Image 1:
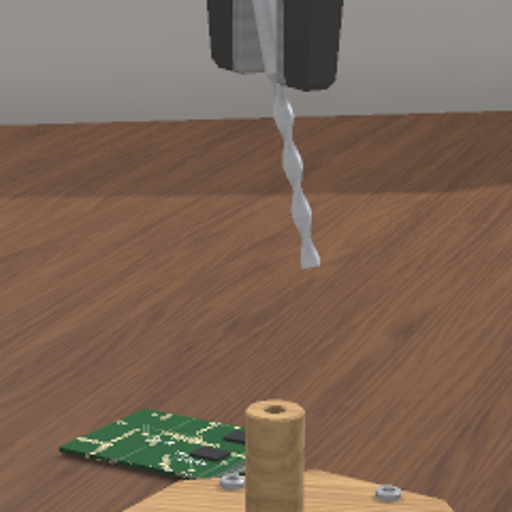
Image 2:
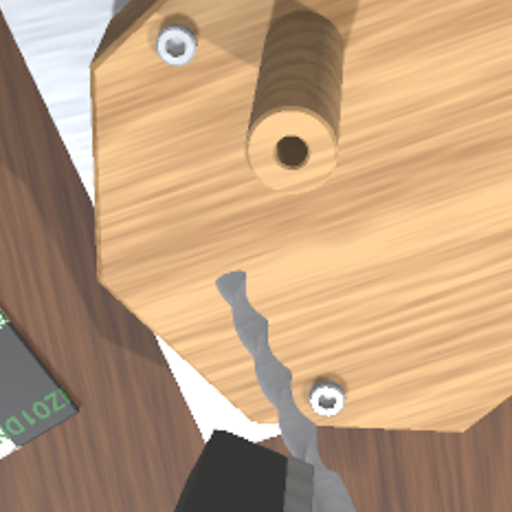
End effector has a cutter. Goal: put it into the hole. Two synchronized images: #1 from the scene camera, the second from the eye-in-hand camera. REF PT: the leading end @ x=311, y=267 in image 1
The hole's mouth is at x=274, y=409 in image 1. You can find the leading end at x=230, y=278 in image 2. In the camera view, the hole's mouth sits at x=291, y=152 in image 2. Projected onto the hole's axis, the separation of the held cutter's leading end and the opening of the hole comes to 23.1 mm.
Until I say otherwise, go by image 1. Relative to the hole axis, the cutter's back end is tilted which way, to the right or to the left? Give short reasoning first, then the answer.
Leading end at x=311, y=267
30 mm back along its center line: x=275, y=70
If it were straight, that would be at x=313, y=67
The difference has a component of 38.6 px to the left
At about 6.69 px/mm, that's 38.6 / 6.69 = 5.8 mm
Its back end leans asin(5.8 / 30) = 11° that way, so its leading end points to the right
Answer: Left
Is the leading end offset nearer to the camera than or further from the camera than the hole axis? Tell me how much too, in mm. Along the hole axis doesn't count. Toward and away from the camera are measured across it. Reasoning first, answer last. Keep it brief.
Image 1: leading end at x=311, y=267, hole at x=274, y=409
Image 2: leading end at x=230, y=278, hole at x=291, y=152
Let g be the gap along the axis, d the offset away from image 1's camera, and s the offset to the right in image 1
s ≈ 5.6 mm
In image 1 it looks 21.9 mm out along the axis: 0.94 g + 0.34 d = 21.9
In image 2 it looks -4.1 mm across the axis (right is positive): 0.61 d - 0.79 s = -4.1
Solving: g = 23.1 mm, d = 0.5 mm
Answer: 0.5 mm further
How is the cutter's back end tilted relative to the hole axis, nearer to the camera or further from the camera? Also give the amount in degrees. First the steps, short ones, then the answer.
If it were straight, the cutter would be seen about 75° from end-on
It's seen about 92° from end-on
Its back end leans 92 - 75 = 17° further from the camera, so its leading end points nearer to the camera
Answer: 17 deg further
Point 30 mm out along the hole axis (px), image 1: x=275, y=223
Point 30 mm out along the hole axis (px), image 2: x=275, y=278
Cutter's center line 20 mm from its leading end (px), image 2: x=290, y=412
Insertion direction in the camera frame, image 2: [0.01, -0.50, 0.86]
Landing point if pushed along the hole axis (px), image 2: x=247, y=181
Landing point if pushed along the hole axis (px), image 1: x=309, y=408
